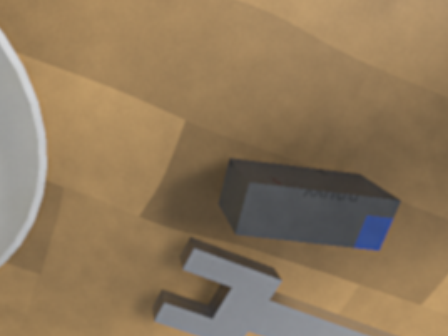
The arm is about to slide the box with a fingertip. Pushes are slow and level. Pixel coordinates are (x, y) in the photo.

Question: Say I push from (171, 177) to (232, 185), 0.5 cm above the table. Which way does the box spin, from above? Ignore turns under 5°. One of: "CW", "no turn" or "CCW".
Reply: no turn
